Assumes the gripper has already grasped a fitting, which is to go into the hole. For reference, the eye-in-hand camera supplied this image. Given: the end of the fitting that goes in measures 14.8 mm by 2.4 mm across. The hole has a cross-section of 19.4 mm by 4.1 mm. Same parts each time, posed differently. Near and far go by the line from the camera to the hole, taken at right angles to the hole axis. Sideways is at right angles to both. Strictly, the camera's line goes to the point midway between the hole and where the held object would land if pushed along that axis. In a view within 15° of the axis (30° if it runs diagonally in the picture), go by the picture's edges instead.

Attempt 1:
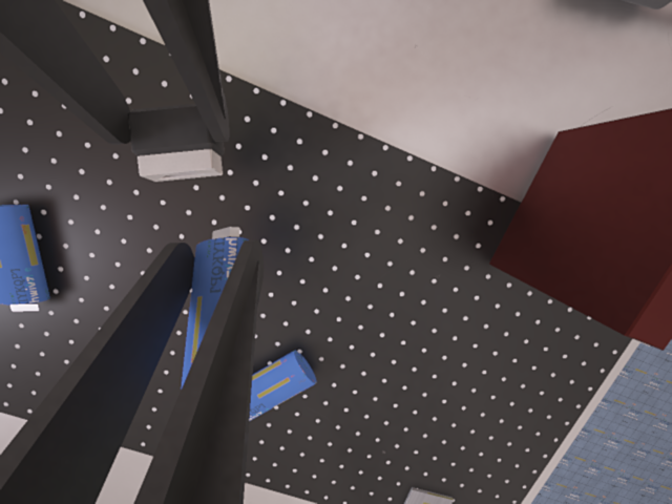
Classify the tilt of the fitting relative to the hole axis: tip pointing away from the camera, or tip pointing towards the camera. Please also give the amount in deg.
14.9 degrees away

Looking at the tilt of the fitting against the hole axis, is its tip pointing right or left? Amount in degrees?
10.2 degrees right

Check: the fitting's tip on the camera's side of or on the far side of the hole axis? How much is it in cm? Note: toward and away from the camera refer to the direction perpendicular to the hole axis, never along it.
0.02 cm to the far side

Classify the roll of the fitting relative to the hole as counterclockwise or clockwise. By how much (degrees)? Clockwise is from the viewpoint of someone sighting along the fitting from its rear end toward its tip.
27.2 degrees counterclockwise

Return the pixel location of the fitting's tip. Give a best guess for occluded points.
(223, 229)

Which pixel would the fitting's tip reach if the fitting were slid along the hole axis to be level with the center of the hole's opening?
(217, 175)

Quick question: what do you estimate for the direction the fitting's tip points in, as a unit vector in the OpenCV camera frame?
[-0.03, -0.96, 0.28]

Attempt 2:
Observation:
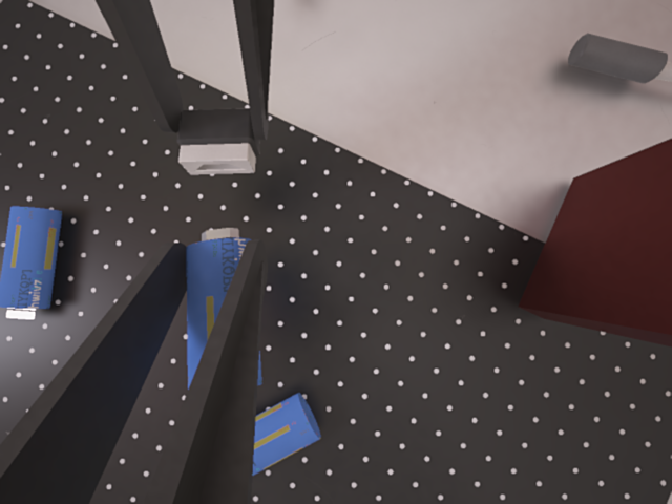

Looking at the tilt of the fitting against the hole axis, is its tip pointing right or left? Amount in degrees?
6.3 degrees left

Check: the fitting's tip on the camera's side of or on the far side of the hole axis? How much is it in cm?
0.56 cm to the far side

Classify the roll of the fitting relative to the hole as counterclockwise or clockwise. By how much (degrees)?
0.0 degrees

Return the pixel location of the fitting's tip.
(219, 230)

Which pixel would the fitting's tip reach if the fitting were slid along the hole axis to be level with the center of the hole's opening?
(223, 175)

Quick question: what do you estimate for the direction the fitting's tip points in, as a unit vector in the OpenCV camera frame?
[-0.14, -0.96, 0.26]

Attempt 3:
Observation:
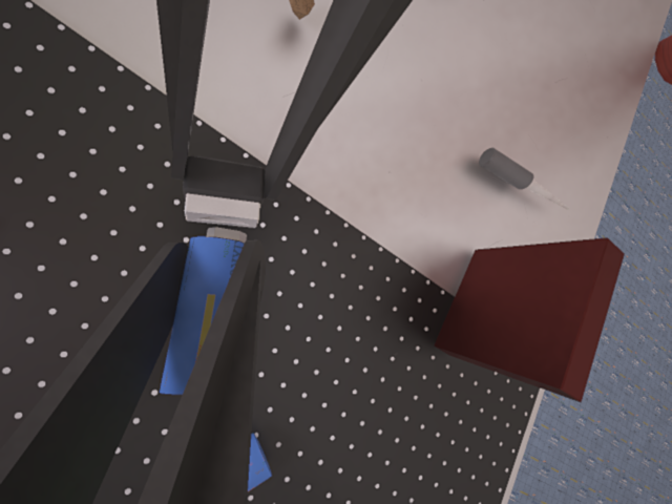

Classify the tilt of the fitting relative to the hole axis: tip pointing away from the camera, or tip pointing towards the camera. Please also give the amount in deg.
0.3 degrees away

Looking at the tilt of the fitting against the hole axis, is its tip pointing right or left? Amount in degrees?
4.3 degrees right

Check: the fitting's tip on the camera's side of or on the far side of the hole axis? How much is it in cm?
0.03 cm to the far side

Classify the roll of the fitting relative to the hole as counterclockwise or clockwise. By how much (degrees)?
0.2 degrees clockwise

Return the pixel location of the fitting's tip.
(227, 230)

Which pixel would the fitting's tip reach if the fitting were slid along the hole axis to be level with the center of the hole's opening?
(228, 221)

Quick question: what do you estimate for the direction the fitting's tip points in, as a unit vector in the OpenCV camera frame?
[0.04, -0.95, 0.31]

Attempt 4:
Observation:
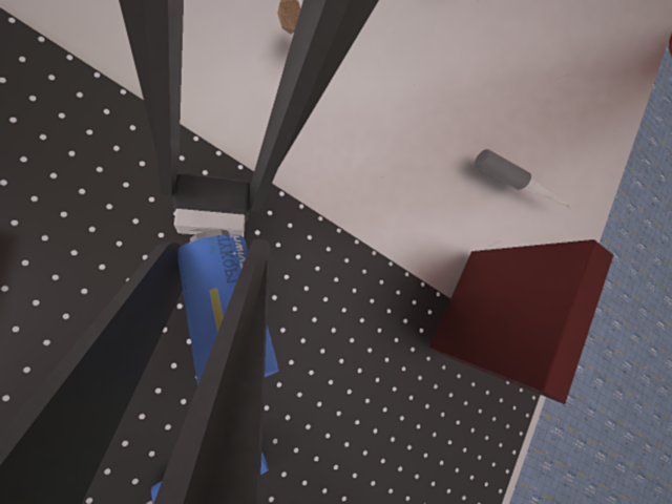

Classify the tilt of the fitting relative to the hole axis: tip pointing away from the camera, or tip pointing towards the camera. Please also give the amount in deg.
14.2 degrees away

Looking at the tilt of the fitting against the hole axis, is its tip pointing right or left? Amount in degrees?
13.6 degrees left

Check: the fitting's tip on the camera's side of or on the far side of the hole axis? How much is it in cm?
0.90 cm to the camera's side

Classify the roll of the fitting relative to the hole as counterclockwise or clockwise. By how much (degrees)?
6.2 degrees counterclockwise

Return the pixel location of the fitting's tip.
(208, 232)

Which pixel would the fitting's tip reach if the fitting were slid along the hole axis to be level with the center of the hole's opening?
(209, 224)

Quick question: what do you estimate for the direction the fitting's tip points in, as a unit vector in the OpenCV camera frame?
[-0.34, -0.86, 0.39]

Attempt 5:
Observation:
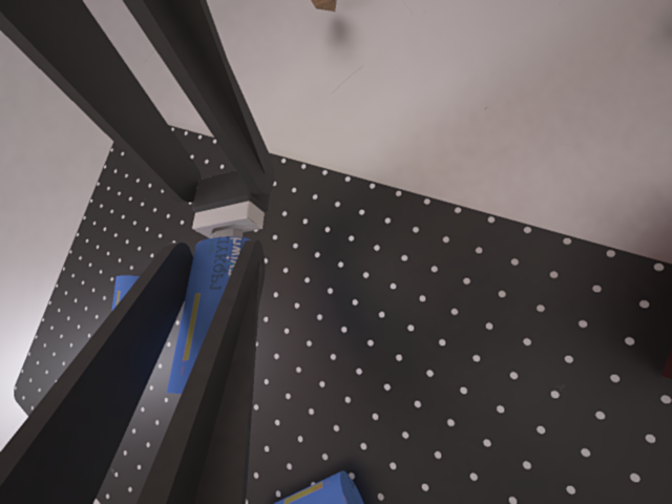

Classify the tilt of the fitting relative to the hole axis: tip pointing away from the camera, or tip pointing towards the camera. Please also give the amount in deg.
0.1 degrees away

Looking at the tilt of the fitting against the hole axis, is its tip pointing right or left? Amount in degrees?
0.2 degrees left

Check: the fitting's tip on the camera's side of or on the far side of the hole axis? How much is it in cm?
0.02 cm to the far side

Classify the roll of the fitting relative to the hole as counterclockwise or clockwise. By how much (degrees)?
0.0 degrees

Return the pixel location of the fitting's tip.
(226, 230)

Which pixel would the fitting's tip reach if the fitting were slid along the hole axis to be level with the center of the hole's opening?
(226, 229)

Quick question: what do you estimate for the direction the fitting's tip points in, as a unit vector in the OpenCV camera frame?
[0.01, -0.92, 0.38]

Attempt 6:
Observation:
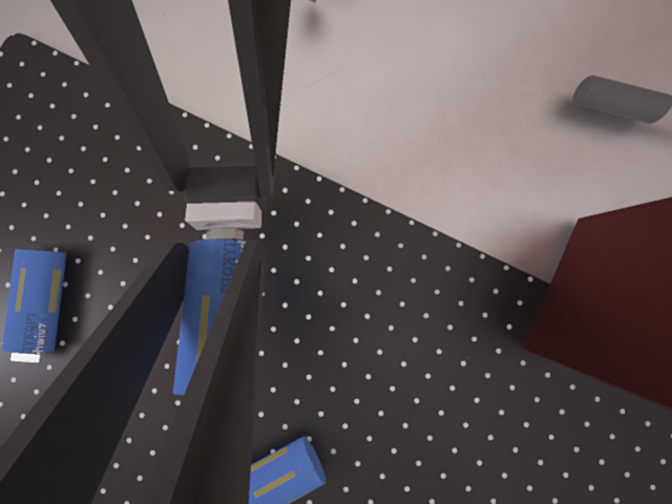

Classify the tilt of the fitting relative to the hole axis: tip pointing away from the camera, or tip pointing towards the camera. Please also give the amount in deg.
0.0 degrees

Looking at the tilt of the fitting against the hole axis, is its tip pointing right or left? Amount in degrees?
0.0 degrees

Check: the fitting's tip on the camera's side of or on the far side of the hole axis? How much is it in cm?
0.00 cm

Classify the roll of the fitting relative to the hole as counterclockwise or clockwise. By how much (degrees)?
0.0 degrees

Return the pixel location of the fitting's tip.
(223, 229)

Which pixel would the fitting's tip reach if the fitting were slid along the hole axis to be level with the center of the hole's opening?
(224, 224)

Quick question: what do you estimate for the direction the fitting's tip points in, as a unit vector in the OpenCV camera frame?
[-0.03, -0.96, 0.28]

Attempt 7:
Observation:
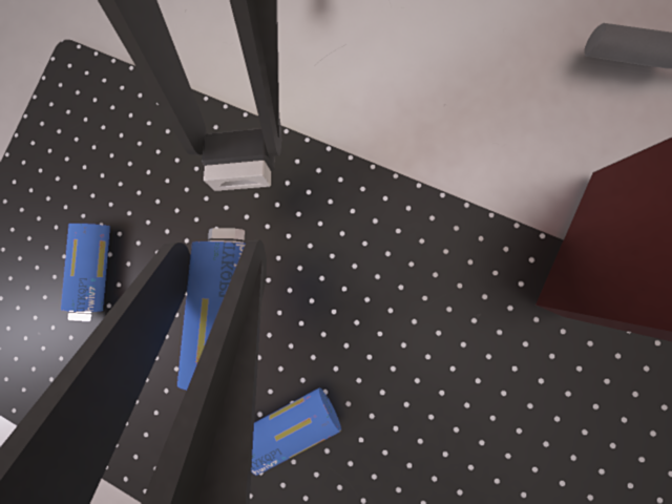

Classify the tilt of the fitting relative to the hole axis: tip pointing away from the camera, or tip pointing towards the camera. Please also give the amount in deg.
9.9 degrees towards

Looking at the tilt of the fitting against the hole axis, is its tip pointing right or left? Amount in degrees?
0.8 degrees right

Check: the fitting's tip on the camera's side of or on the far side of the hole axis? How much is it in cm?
0.85 cm to the camera's side

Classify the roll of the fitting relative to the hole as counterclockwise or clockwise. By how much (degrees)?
0.3 degrees clockwise

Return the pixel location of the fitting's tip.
(225, 228)

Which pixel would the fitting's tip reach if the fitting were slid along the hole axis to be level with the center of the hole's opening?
(229, 172)

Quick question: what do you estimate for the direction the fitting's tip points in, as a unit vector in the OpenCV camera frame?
[0.04, -0.99, 0.13]

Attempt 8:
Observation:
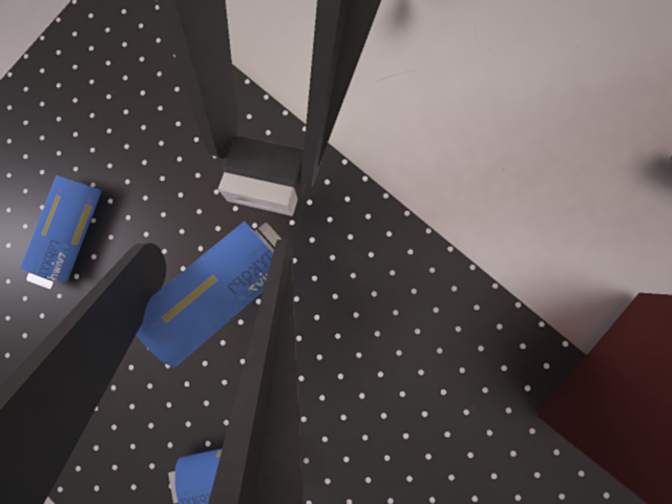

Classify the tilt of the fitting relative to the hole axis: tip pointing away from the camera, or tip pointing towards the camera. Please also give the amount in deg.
13.2 degrees towards

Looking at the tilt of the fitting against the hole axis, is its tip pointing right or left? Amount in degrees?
31.5 degrees right

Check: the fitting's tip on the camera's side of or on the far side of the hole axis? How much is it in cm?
0.51 cm to the far side

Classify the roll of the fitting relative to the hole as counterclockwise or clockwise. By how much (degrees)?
11.3 degrees clockwise

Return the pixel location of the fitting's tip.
(278, 235)

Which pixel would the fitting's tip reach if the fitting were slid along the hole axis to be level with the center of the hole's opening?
(283, 217)

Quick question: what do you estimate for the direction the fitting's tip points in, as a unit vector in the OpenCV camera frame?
[0.74, -0.65, 0.16]
